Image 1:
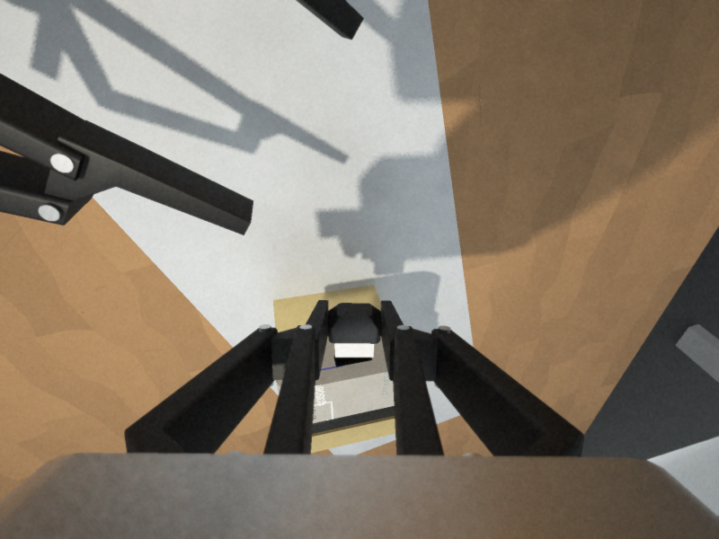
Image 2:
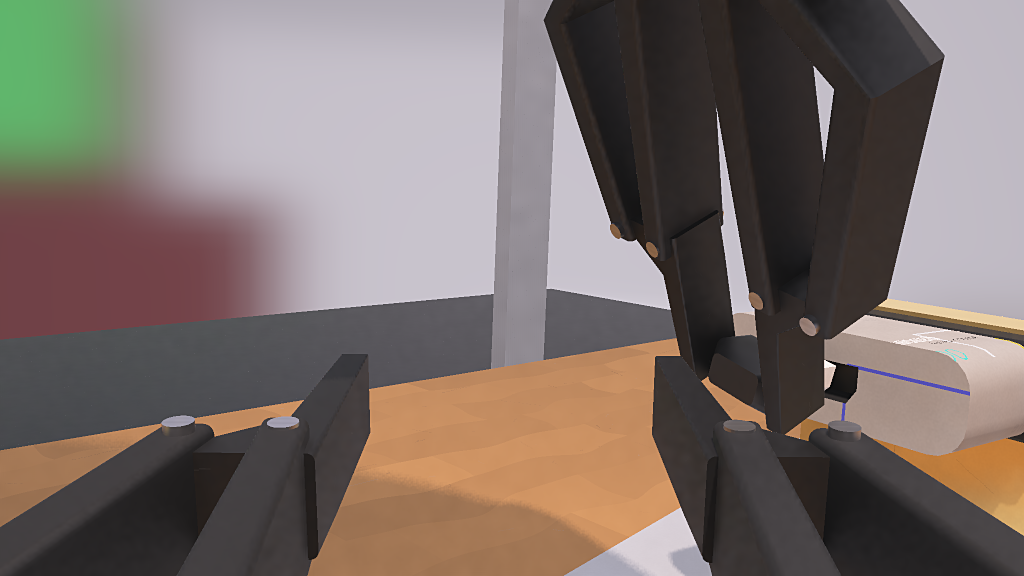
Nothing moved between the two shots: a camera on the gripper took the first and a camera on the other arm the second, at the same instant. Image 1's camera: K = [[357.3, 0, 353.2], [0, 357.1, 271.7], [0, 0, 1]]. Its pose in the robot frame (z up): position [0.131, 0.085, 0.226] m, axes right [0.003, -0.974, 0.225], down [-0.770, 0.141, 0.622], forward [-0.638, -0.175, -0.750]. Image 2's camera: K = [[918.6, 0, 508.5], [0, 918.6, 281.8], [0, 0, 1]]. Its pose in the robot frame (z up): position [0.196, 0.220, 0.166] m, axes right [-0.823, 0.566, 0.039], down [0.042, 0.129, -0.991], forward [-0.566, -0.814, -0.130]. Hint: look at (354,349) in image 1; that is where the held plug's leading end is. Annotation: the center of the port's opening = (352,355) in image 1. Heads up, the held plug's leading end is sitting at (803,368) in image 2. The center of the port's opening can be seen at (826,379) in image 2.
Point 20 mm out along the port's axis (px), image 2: (781,386)
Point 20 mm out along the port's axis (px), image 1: (352,331)
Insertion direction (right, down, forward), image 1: [0.00, 0.77, 0.64]
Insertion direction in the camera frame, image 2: [0.82, -0.04, 0.57]
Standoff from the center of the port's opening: 10.6 mm
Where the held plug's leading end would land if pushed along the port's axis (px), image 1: (354,361)
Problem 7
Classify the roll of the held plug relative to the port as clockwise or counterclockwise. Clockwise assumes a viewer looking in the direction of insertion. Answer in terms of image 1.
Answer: Clockwise
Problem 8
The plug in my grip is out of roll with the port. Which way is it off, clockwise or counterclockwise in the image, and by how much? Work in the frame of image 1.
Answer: Clockwise, by 13°.
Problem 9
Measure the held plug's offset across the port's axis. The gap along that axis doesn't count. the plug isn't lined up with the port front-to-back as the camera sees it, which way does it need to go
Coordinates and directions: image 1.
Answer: back, away from the camera
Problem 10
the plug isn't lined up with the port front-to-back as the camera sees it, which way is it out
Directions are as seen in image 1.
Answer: forward, toward the camera
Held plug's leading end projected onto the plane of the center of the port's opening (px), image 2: (827,364)
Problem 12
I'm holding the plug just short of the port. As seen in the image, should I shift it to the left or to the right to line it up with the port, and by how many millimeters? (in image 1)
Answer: To the left, 1.2 mm
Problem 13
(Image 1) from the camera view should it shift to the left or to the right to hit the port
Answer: to the left
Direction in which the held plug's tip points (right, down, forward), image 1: [0.00, 0.77, 0.64]
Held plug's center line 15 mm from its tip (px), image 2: (768,373)
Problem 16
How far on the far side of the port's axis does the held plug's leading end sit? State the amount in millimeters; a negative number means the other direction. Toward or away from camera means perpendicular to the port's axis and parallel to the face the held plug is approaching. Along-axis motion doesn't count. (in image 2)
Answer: -1.2
